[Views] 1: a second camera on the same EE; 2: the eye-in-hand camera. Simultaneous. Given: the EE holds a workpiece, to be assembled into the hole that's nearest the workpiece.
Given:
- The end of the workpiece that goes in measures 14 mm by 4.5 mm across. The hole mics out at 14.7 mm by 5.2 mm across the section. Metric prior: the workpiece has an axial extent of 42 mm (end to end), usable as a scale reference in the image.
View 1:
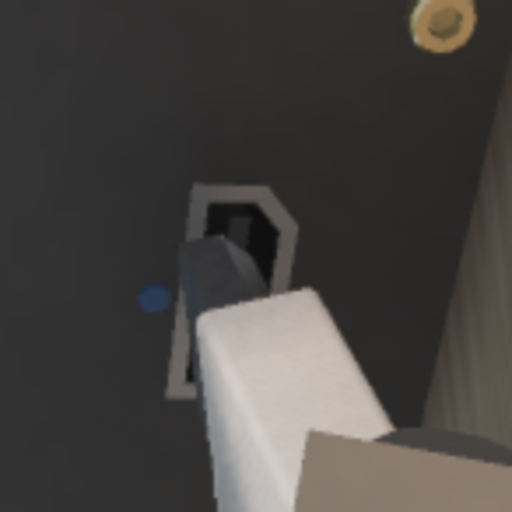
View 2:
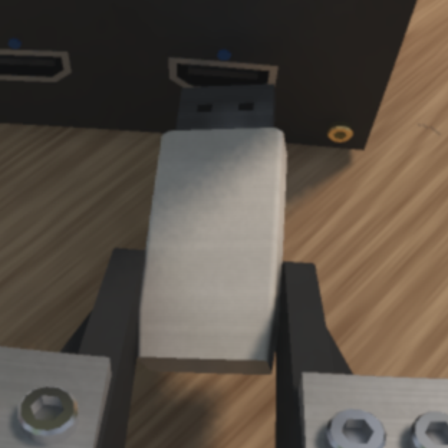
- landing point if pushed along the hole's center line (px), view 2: (232, 68)

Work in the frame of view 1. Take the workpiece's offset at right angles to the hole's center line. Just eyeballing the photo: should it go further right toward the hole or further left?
It should go further right.
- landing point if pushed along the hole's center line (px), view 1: (202, 278)
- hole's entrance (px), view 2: (222, 77)
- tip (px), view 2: (229, 93)
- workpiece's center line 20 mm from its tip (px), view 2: (219, 209)

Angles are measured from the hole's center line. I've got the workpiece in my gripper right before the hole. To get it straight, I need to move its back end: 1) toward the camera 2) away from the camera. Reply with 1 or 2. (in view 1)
1

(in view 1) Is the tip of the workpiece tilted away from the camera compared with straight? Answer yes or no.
no
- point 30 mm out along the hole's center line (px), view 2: (207, 243)
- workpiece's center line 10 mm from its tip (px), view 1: (268, 418)
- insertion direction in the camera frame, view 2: [0.05, -0.87, 0.48]
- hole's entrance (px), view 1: (233, 295)
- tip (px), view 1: (221, 323)

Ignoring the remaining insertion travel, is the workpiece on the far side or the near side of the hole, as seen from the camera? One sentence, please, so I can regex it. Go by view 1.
It is on the near side.

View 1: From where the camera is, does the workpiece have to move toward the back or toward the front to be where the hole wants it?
back
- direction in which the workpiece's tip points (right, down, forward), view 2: [0.06, -0.90, 0.43]

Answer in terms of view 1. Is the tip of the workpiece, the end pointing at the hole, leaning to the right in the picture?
No
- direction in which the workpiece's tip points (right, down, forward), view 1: [-0.39, -0.66, 0.64]

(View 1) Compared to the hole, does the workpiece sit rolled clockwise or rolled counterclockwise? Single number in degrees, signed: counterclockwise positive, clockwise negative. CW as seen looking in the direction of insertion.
12

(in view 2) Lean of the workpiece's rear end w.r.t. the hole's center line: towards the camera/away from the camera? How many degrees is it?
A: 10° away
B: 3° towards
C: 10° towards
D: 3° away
D
